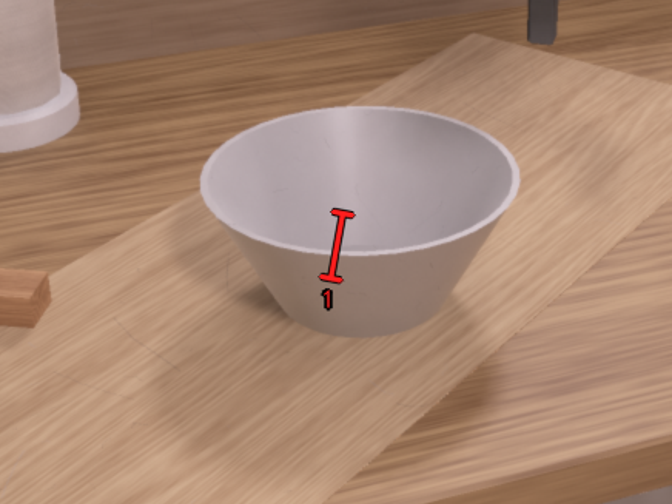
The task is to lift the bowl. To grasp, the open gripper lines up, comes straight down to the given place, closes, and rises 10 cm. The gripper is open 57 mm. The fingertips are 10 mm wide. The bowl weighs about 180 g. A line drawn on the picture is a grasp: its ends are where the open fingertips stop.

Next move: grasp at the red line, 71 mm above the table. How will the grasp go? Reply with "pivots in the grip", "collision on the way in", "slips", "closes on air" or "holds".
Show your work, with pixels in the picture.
Open fingertips: (330, 278) and (342, 213)
Way in: clear.
Between the pads: nothing. They close 4 mm short of it.
Answer: closes on air
